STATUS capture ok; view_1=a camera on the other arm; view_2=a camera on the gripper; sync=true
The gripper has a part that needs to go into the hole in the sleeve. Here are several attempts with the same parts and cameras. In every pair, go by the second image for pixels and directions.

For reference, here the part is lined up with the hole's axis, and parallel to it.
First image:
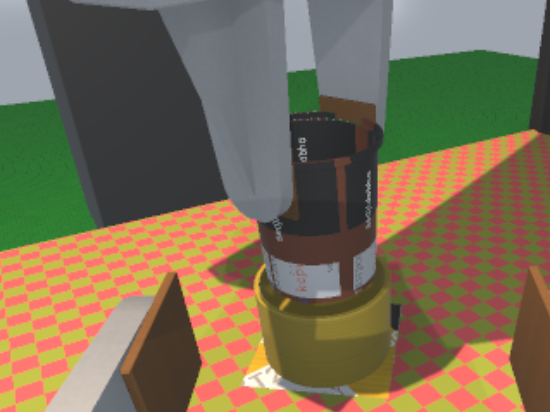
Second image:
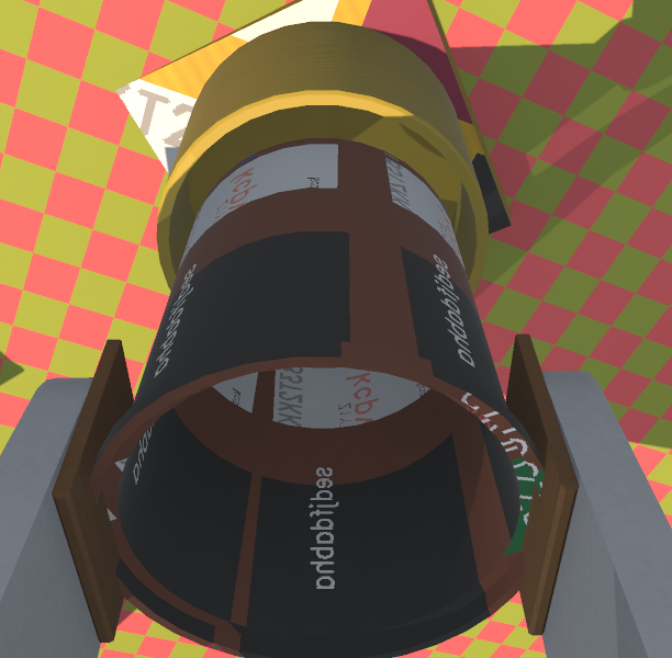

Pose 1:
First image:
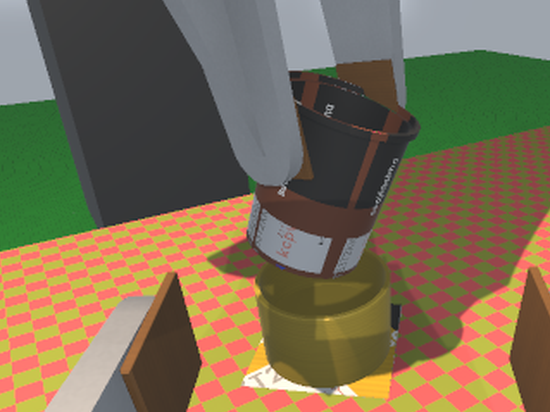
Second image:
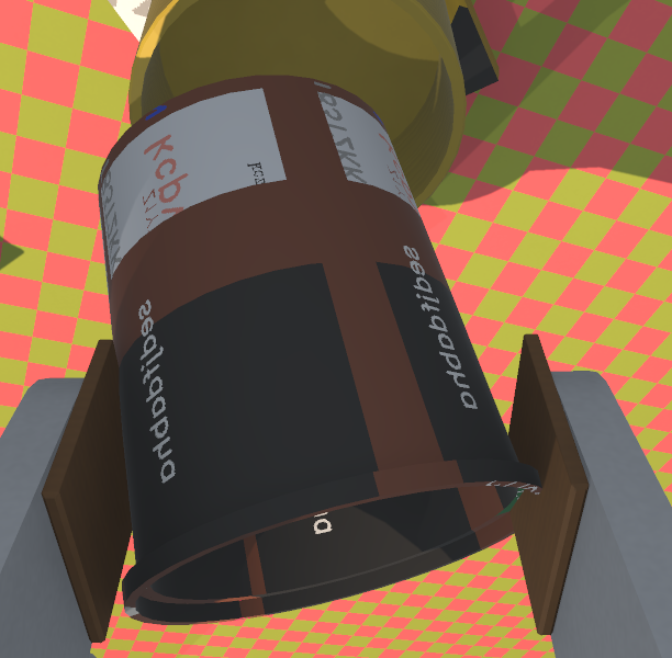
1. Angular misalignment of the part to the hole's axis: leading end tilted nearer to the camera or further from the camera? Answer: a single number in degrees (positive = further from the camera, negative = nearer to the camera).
-14.1

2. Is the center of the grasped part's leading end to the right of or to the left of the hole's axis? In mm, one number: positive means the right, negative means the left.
-6.1

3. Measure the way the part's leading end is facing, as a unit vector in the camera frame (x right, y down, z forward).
[-0.25, -0.86, 0.45]

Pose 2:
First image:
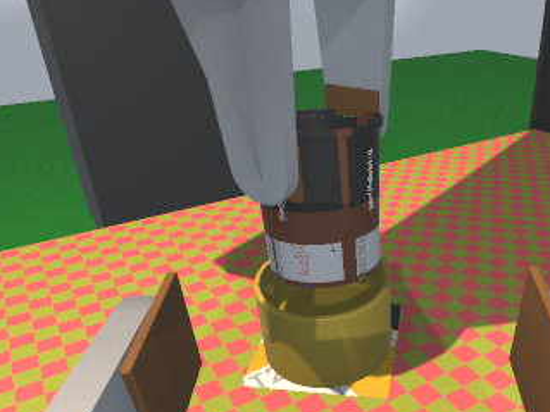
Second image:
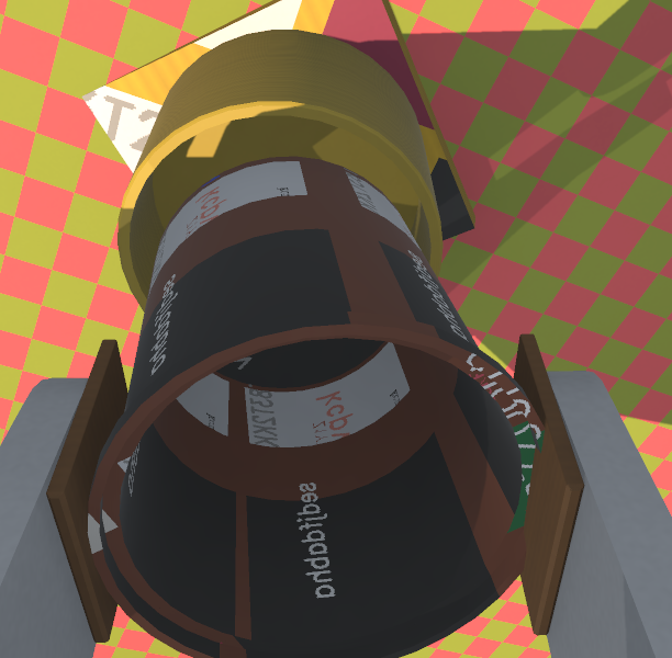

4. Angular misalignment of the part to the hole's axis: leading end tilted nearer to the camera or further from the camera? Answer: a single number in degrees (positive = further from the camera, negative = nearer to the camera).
6.8

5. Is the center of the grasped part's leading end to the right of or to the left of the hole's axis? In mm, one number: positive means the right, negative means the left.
1.2

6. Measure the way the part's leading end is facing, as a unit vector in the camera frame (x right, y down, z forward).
[-0.14, -0.51, 0.85]

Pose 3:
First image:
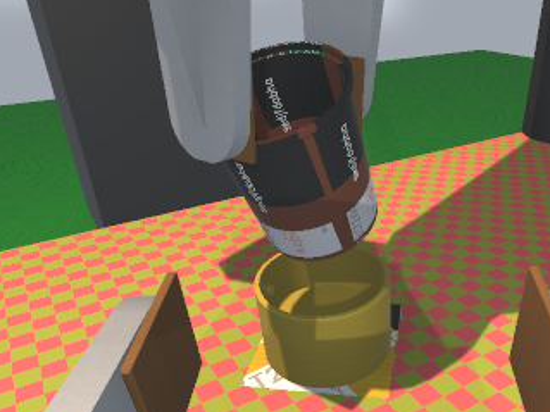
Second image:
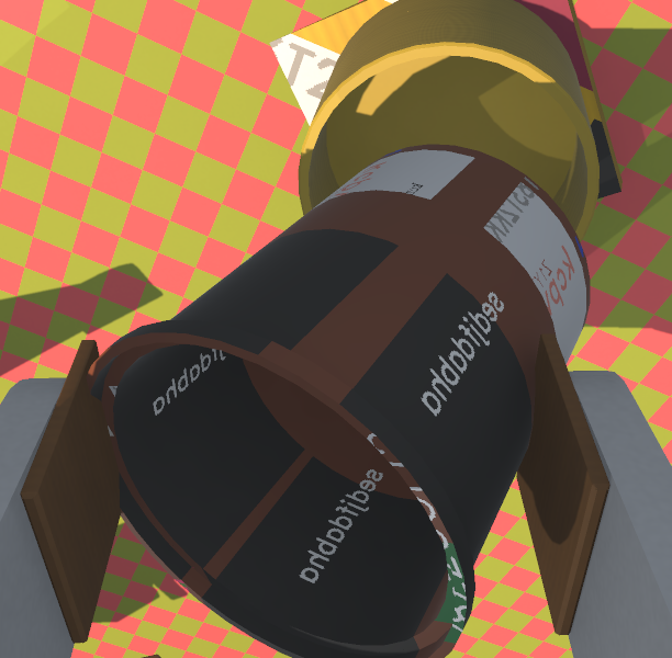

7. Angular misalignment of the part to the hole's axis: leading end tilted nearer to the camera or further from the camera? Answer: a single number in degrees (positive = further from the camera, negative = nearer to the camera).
-0.3

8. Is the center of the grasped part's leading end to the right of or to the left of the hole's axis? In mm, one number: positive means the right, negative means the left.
2.0

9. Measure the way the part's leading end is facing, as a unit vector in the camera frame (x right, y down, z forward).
[0.48, -0.54, 0.69]

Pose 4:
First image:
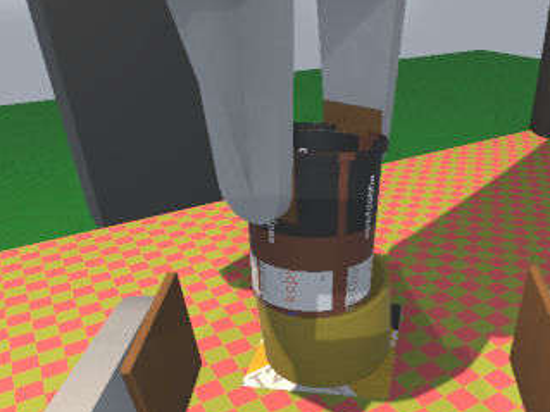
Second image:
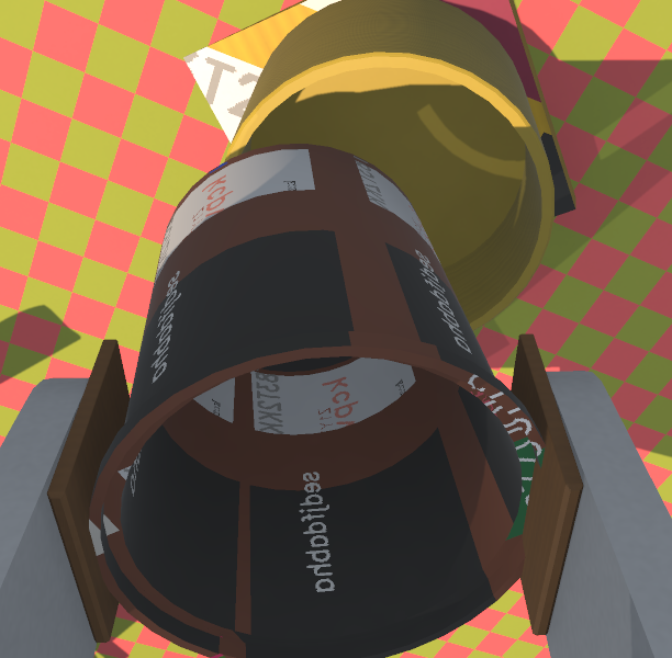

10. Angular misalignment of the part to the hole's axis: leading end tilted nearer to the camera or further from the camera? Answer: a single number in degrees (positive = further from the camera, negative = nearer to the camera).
2.3

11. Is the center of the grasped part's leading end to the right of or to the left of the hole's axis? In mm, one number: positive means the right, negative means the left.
-11.5

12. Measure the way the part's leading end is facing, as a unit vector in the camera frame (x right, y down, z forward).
[-0.11, -0.57, 0.82]

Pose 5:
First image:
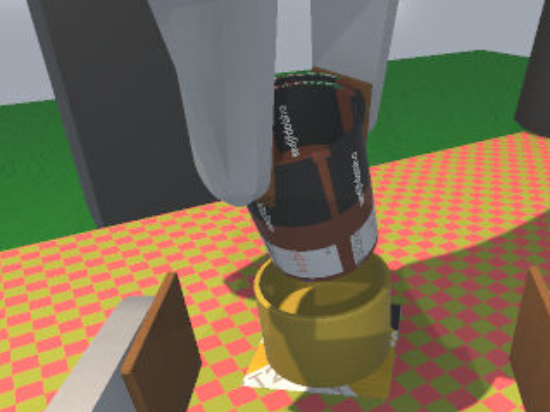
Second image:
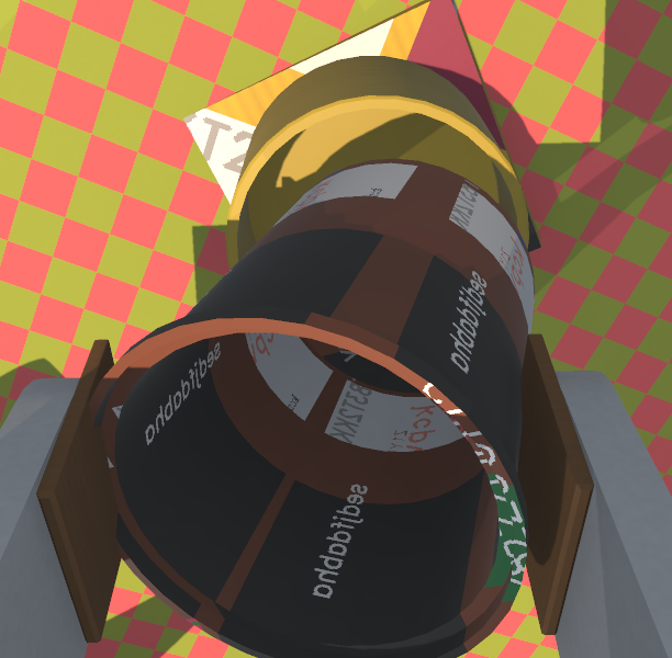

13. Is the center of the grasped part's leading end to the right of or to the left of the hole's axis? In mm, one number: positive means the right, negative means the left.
2.5

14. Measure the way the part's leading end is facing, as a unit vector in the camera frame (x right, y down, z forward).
[0.27, -0.49, 0.83]
